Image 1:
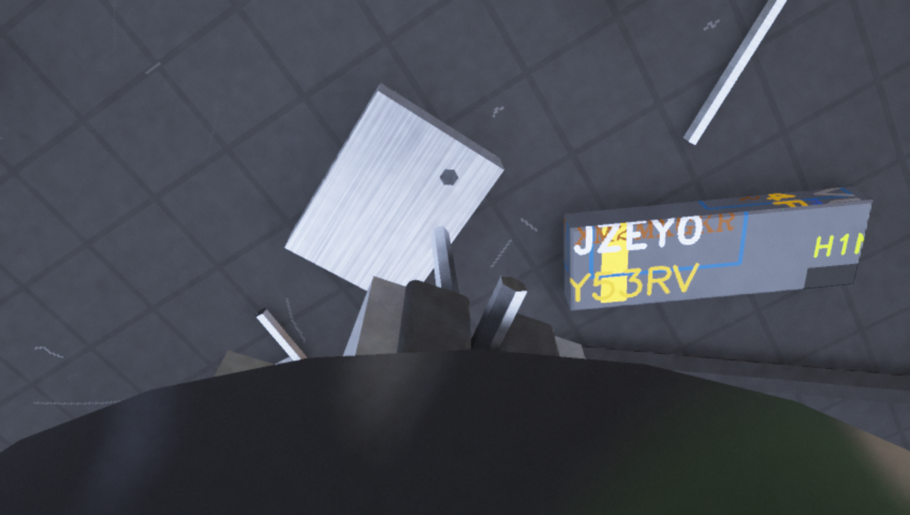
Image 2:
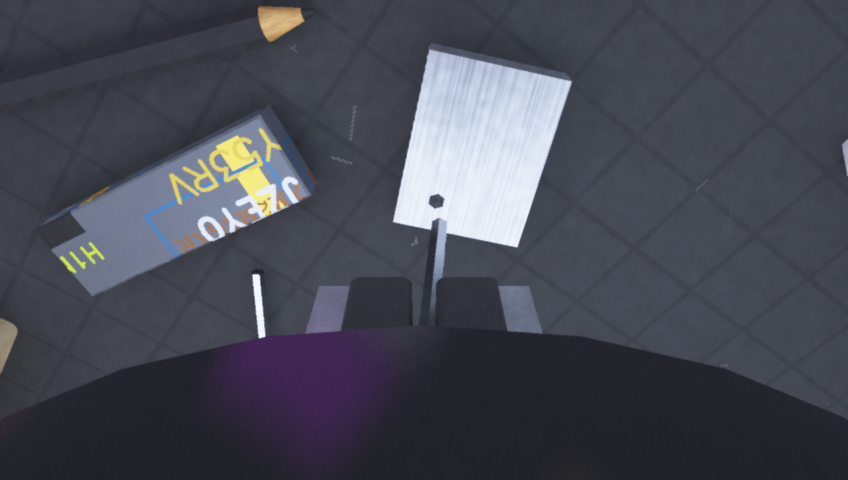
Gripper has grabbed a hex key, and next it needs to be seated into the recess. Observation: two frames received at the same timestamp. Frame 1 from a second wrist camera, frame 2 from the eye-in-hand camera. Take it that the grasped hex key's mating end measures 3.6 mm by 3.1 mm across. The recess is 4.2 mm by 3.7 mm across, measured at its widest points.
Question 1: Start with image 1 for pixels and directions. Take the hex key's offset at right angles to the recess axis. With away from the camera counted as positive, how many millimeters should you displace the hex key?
-3.6 mm

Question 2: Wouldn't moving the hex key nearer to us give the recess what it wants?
Yes

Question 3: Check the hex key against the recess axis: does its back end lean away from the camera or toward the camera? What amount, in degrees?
0°

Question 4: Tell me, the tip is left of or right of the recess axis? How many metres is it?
Left, 0.0026 m

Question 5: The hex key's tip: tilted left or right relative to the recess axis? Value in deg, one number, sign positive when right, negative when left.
-2

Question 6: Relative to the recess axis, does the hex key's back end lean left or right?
Right
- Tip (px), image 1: (439, 233)
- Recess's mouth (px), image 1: (449, 177)
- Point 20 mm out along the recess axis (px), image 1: (452, 214)
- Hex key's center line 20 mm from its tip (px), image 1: (446, 284)
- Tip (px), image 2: (439, 224)
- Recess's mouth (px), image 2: (436, 201)
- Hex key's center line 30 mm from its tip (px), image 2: (430, 310)
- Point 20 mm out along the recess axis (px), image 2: (435, 241)
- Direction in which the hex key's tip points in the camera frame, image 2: [0.07, -0.49, 0.87]
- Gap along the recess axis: 0.0207 m
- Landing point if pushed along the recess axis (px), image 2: (440, 184)
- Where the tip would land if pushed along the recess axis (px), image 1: (438, 193)

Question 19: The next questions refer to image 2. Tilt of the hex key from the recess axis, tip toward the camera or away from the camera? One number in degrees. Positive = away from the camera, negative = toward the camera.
-1

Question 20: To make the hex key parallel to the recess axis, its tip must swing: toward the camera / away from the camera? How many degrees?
Away, 1°
